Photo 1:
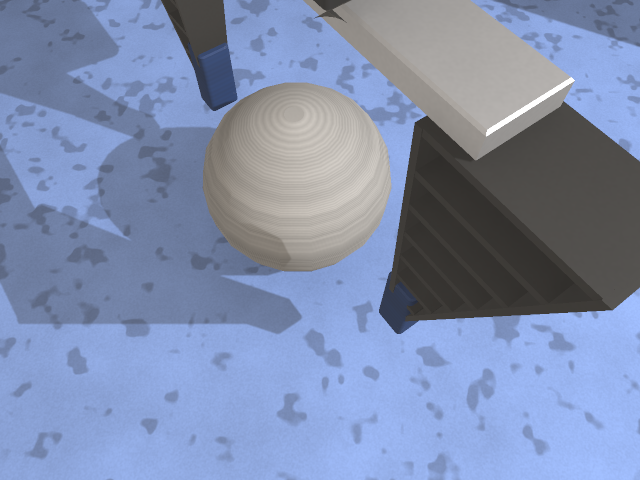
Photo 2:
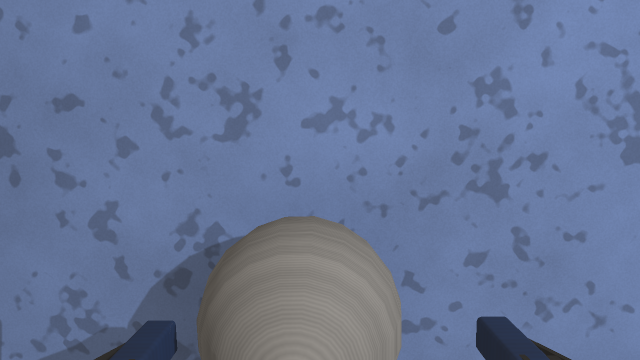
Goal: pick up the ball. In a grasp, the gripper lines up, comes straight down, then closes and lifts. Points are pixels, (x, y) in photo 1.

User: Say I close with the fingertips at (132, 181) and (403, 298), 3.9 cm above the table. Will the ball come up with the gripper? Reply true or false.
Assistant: false
